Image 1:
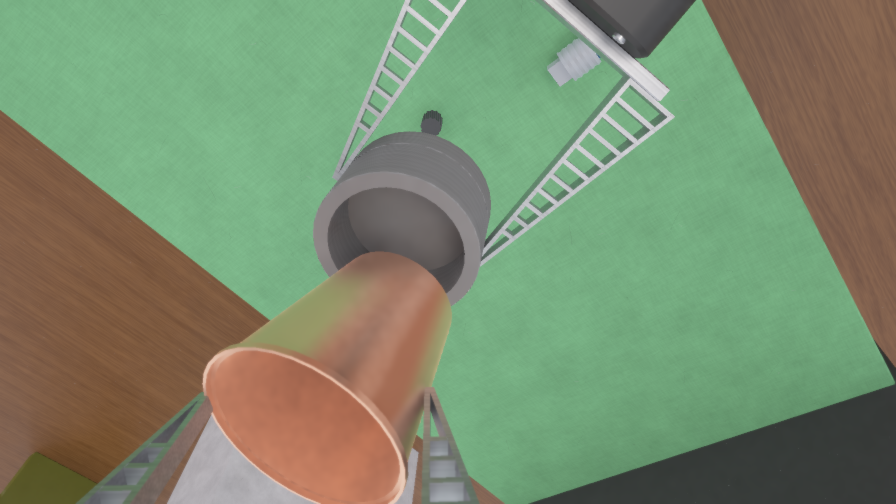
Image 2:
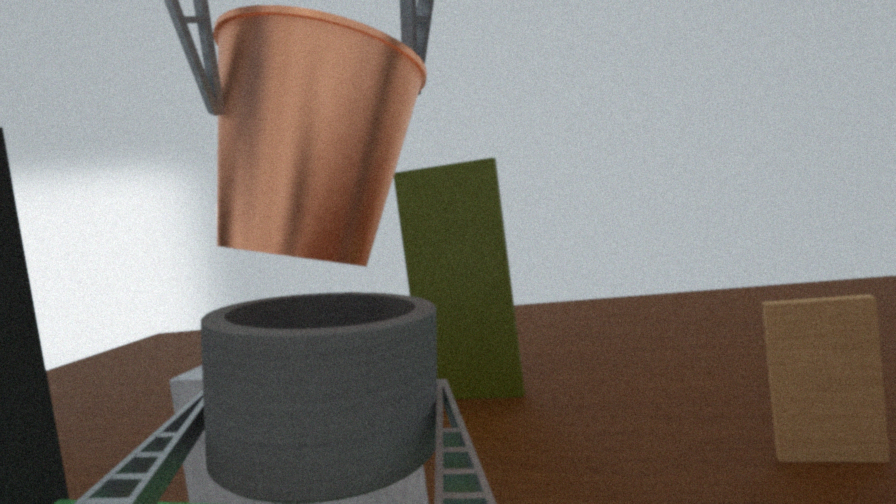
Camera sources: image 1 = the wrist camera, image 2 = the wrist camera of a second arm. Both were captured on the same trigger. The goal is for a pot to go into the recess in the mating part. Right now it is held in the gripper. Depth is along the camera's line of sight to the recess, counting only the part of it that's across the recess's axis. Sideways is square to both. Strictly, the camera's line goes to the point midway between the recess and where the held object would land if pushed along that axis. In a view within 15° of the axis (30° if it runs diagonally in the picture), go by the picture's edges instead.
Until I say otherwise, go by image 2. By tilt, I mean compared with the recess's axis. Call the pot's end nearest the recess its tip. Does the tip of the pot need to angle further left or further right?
Further right
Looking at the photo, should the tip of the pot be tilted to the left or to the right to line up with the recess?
To the right.
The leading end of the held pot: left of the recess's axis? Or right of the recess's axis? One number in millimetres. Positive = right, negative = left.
-8.2
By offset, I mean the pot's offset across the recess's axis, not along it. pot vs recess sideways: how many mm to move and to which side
8.2 mm, right
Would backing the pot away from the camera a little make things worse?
Yes
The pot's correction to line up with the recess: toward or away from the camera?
Toward
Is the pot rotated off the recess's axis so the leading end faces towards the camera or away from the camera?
towards
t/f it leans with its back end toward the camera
false
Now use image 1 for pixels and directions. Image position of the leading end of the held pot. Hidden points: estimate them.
[395, 302]
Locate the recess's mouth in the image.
[395, 250]
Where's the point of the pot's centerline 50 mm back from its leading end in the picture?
[325, 399]
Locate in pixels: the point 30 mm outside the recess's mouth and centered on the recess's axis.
[373, 298]
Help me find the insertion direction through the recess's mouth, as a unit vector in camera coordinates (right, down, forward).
[0.17, -0.53, 0.83]
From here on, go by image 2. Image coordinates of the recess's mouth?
[323, 308]
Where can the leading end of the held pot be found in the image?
[294, 256]
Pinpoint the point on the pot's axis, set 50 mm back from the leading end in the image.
[318, 101]
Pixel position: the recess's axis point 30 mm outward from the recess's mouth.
[320, 208]
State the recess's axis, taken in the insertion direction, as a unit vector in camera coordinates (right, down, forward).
[0.02, 1.00, 0.06]
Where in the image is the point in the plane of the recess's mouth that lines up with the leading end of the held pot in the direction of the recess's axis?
[295, 304]
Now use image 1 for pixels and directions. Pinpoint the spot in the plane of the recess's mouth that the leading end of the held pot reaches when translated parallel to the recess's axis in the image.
[405, 279]
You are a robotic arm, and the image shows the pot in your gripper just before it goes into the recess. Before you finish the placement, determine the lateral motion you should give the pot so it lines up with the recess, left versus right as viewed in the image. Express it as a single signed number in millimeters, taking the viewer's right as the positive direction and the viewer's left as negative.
-8.0 mm
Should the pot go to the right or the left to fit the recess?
It should go to the left.
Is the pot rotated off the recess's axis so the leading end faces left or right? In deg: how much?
right, 10.2°
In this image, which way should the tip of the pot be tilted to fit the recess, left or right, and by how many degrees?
Left, 10.2 degrees
